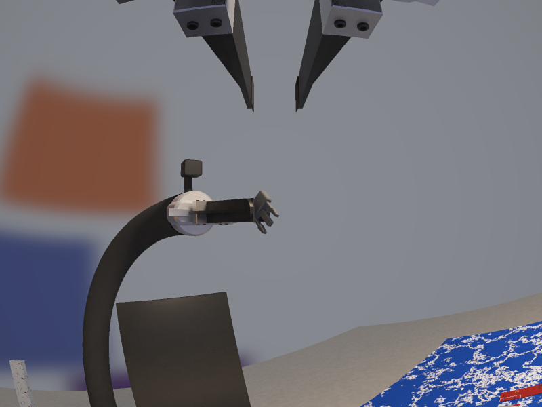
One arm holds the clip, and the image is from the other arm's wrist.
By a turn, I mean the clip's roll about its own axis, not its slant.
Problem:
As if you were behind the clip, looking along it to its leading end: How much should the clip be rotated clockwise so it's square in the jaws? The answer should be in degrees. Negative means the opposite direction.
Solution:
18
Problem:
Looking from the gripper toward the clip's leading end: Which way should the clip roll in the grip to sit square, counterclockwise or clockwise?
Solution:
Clockwise
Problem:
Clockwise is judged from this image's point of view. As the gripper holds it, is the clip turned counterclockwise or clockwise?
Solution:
Clockwise
